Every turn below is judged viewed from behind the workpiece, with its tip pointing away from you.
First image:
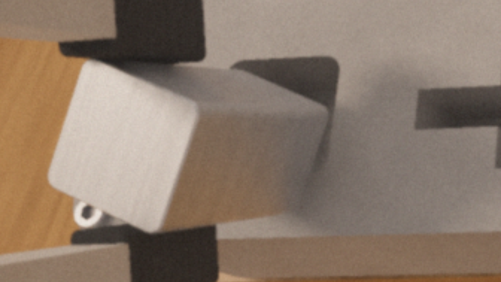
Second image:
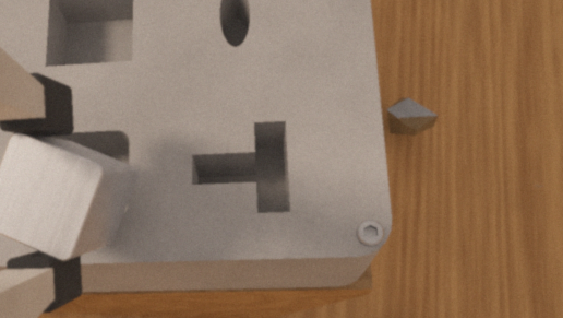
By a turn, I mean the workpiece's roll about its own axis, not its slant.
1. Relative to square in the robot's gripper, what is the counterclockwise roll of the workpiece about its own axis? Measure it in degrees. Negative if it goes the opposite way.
-24.6
